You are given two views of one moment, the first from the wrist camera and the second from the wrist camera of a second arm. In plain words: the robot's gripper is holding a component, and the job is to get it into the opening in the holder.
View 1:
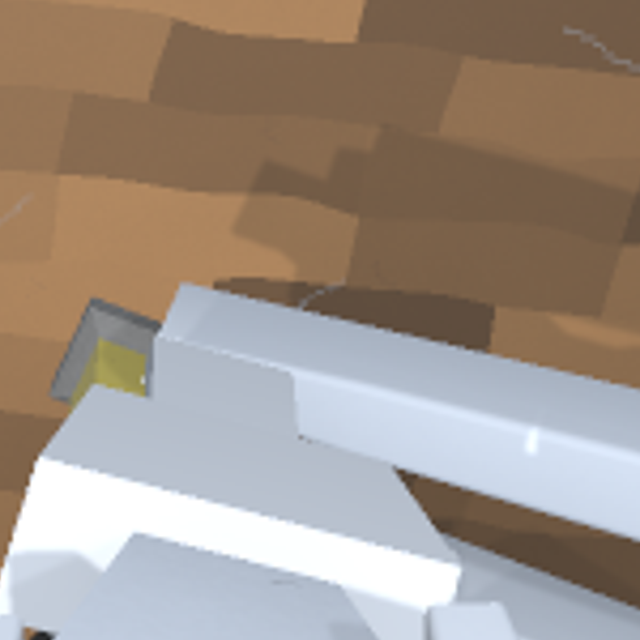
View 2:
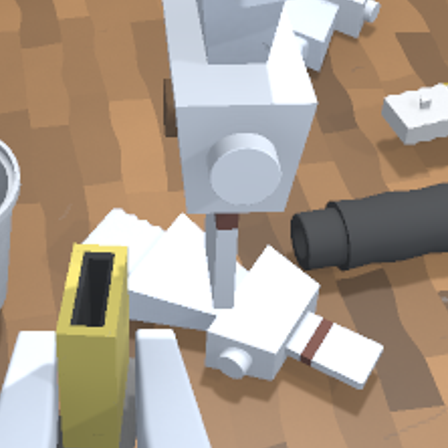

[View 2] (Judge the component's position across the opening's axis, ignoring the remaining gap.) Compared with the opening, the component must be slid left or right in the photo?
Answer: Left
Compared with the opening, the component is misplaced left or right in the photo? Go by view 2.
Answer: Right
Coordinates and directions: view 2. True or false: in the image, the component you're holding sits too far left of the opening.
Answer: False
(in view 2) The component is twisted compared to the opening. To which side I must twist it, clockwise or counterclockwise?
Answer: Clockwise
